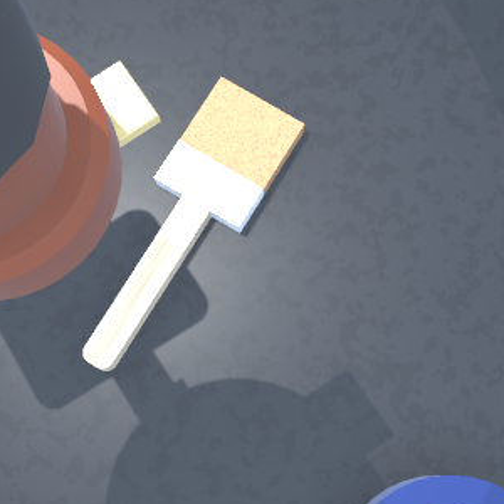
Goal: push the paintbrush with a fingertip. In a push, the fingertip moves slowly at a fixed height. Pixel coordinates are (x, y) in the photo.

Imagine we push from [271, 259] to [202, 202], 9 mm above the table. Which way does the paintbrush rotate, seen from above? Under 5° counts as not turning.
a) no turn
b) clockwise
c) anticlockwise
a
